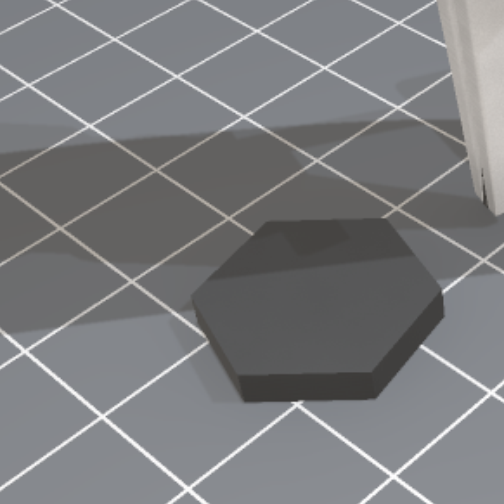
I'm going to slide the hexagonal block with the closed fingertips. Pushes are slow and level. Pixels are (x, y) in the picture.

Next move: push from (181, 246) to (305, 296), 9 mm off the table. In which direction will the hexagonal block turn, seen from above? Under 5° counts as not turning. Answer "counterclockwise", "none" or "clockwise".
none
